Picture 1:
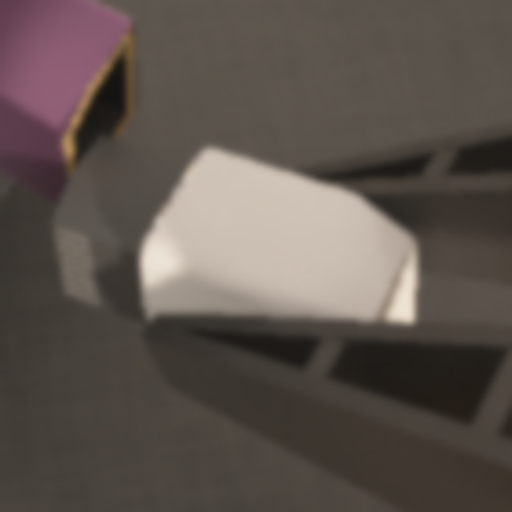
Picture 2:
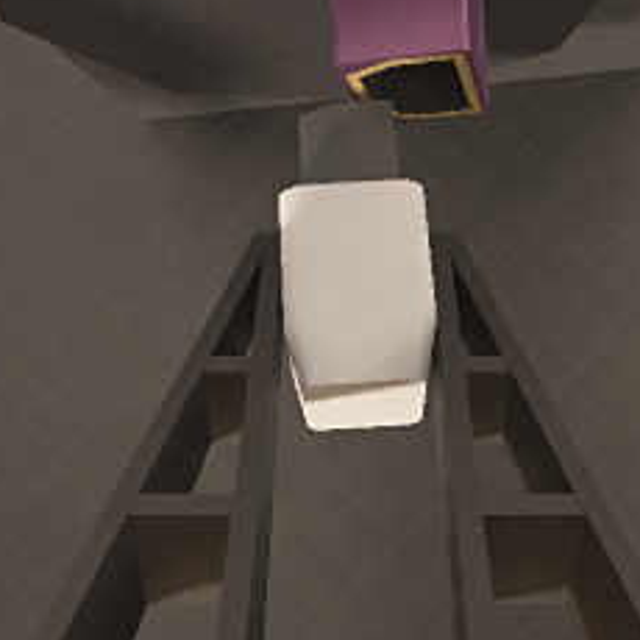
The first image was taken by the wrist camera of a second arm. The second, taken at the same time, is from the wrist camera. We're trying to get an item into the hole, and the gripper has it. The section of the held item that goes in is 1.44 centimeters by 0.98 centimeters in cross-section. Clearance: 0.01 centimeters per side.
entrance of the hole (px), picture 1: [100, 118]
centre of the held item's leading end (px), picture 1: [81, 221]
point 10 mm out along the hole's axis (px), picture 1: [190, 166]
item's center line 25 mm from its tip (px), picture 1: [328, 310]
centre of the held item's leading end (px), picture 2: [346, 136]
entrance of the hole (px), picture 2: [415, 90]
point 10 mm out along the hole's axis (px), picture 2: [419, 181]
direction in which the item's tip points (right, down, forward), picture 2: [-0.06, -0.89, 0.45]
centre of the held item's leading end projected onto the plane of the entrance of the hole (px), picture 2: [345, 111]
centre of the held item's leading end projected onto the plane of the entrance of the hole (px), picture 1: [55, 206]

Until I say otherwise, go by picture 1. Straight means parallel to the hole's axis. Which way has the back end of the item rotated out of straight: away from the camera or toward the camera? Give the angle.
Toward the camera, 9°

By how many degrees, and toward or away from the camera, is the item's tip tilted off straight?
9 degrees, away from the camera.

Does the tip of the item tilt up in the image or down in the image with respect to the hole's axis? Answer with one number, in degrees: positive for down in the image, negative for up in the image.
9

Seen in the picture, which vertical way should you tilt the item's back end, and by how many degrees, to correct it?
Down, 9°

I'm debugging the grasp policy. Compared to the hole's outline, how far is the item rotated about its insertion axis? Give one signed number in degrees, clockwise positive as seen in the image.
13°

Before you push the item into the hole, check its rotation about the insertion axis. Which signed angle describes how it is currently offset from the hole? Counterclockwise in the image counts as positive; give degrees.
-13°

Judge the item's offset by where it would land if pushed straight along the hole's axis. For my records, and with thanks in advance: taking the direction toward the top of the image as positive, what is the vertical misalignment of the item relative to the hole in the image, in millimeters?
-9.5 mm

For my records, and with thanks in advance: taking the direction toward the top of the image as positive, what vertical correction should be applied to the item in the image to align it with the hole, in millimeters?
+9.5 mm

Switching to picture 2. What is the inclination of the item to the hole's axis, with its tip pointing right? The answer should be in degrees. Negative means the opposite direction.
-3

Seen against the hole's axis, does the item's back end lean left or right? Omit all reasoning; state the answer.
right
